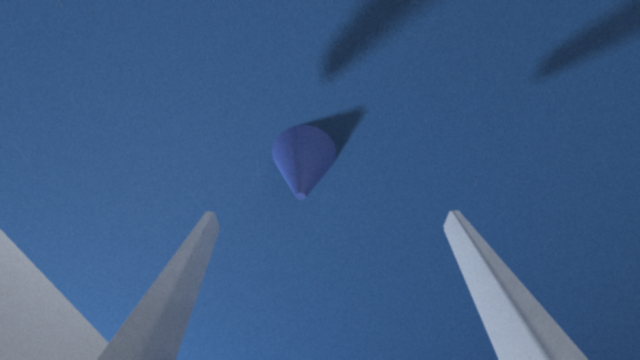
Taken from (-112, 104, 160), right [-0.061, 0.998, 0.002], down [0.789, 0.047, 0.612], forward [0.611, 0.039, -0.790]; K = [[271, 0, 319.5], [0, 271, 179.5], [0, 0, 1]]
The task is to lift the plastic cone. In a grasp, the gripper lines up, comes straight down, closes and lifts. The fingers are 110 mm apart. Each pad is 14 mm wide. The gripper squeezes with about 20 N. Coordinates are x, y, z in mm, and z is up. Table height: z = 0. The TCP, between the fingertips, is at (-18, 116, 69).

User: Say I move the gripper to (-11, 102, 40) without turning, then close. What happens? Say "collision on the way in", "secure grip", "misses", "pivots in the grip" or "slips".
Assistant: secure grip

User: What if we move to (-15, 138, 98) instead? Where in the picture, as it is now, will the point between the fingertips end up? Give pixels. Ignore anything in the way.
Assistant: (389, 279)

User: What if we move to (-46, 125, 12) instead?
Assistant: (347, 115)

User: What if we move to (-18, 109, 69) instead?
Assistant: (318, 218)

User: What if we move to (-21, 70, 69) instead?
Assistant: (235, 210)

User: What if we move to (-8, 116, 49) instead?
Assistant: (329, 205)

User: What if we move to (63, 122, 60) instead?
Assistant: (330, 292)

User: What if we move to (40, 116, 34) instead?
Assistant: (323, 241)

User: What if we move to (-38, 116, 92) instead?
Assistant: (338, 227)
